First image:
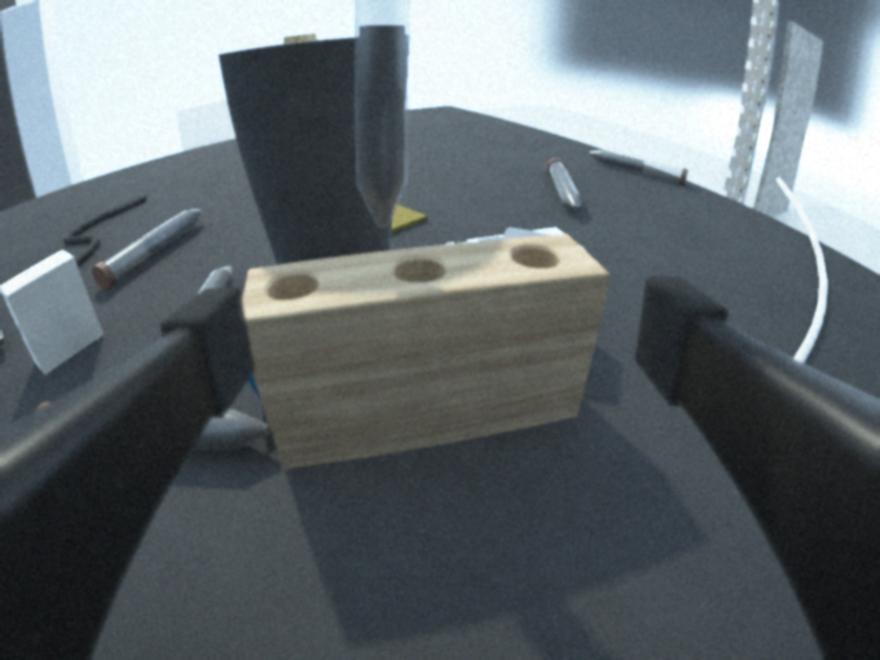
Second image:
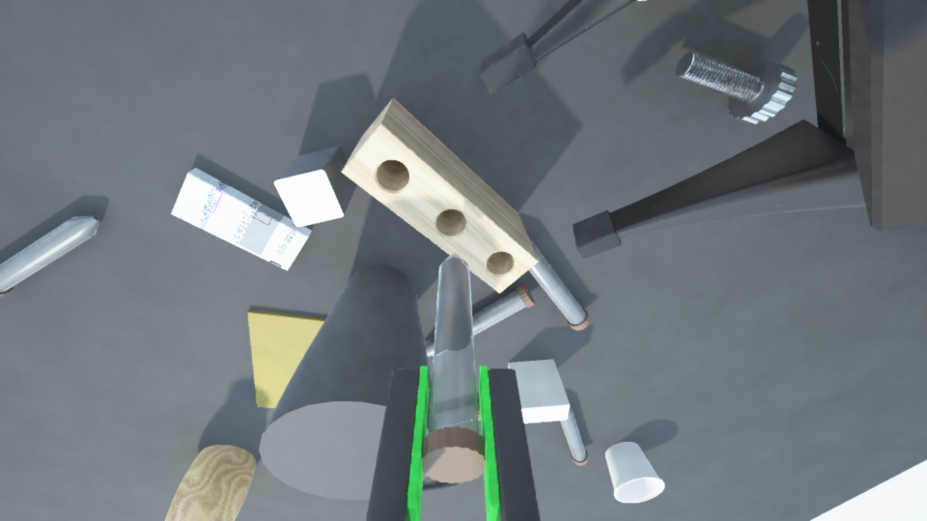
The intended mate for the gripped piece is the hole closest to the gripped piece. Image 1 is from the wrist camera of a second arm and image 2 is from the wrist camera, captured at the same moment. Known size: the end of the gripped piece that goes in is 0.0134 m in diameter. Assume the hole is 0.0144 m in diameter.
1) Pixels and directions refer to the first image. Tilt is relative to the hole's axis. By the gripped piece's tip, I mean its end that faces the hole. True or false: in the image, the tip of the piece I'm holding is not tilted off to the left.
False
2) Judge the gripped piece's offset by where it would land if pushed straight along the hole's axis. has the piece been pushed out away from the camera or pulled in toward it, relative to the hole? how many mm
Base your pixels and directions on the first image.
pushed out away from the camera, 6.0 mm
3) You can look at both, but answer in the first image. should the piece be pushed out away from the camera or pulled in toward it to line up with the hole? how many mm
pulled in toward the camera, 6.0 mm
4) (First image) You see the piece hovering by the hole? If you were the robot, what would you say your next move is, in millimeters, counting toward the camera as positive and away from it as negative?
+6.0 mm
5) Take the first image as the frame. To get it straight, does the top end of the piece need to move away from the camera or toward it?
Toward
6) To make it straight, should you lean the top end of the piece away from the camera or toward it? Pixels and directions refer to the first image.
toward
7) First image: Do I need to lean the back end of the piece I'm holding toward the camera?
Yes.
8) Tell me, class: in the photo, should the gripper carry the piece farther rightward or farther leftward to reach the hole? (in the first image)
It should carry it farther rightward.
